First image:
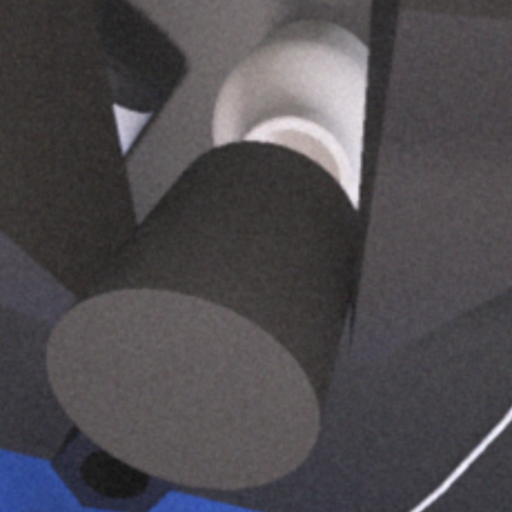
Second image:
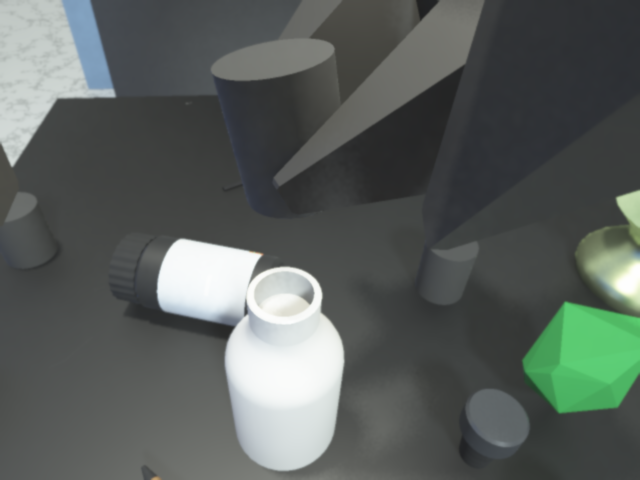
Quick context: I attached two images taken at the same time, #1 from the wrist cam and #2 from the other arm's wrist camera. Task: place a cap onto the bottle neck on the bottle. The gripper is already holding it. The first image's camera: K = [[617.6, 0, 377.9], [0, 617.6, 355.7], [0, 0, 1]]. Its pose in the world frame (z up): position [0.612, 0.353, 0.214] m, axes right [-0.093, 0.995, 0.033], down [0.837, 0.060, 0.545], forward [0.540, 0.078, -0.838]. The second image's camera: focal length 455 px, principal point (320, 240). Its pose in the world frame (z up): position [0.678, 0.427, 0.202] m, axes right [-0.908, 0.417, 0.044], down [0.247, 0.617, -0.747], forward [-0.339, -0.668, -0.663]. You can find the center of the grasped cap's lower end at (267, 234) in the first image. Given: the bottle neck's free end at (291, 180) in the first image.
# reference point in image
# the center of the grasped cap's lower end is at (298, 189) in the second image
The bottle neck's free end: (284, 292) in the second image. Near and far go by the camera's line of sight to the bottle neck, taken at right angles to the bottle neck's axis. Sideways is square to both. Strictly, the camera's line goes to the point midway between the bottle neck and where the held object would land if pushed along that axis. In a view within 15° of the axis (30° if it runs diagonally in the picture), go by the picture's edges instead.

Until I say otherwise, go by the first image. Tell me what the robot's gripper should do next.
Tilt the cap's rear end 5° right and 10° toward the camera, pivoting on its leading end. Shift the cap 0.11 cm right and 0.38 cm away from the camera. Then push it straight on.
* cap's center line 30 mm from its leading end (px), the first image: (188, 396)
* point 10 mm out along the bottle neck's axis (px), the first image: (286, 198)
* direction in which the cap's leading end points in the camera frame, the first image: [0.11, -0.64, 0.76]
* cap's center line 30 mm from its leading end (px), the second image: (273, 62)
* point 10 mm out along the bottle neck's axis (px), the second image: (283, 268)
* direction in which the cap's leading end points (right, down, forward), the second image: [0.13, 0.78, 0.61]
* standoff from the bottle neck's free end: 3.54 cm
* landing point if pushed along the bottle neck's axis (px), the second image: (296, 288)
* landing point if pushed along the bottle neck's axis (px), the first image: (291, 158)
